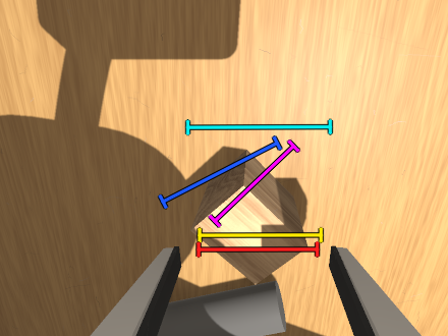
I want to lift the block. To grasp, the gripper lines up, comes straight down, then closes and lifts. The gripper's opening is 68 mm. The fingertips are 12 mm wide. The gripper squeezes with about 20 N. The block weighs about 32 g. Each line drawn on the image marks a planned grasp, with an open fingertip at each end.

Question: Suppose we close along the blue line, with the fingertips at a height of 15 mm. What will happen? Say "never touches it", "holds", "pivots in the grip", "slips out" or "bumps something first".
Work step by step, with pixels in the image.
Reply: Open fingertips: (163, 201) and (277, 143)
Way in: clear.
The fingers overlap it by 28 mm from their tips.
They meet a corner or a slope.
That's too steep for friction to hold.
Answer: slips out
